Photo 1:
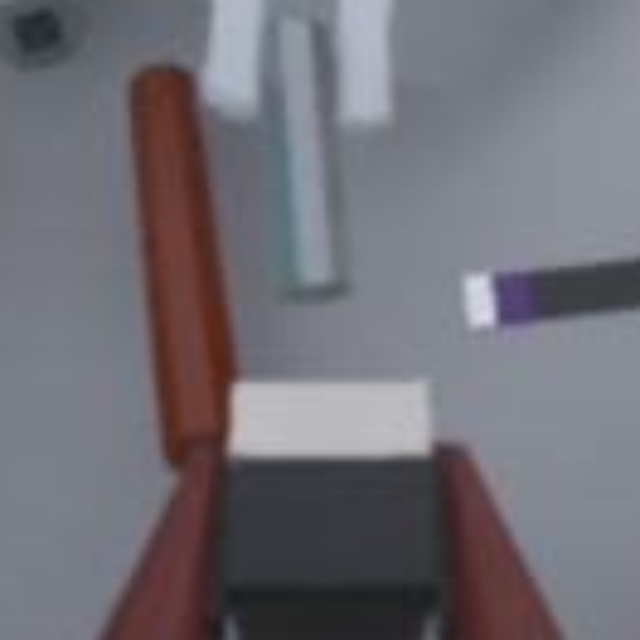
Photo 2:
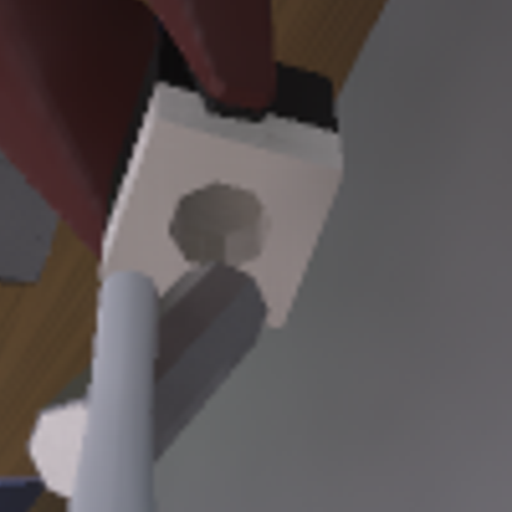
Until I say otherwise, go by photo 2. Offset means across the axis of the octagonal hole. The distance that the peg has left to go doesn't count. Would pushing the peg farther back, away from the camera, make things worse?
No
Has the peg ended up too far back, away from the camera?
No
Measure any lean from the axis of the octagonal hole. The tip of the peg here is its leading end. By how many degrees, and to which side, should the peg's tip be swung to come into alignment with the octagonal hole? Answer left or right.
18 degrees, left
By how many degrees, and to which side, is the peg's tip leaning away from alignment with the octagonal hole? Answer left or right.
18 degrees, right
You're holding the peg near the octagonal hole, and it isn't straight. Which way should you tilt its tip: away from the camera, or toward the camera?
toward
